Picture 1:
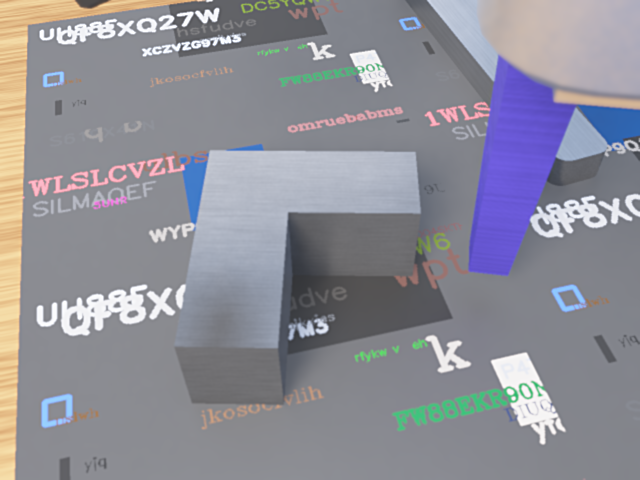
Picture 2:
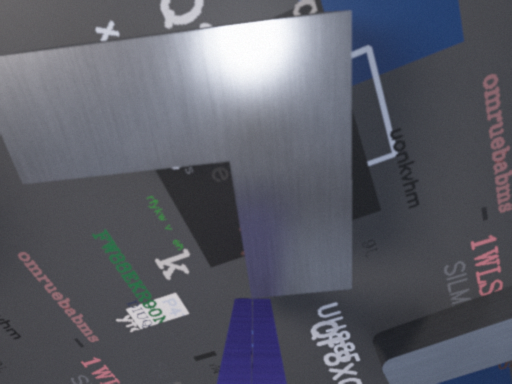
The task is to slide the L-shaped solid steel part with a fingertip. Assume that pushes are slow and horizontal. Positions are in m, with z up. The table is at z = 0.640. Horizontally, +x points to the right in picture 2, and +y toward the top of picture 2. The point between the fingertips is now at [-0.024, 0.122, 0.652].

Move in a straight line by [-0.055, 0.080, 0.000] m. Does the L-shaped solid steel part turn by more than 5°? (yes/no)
yes

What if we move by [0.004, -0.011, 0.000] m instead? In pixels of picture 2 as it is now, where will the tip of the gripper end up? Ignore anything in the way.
[261, 329]
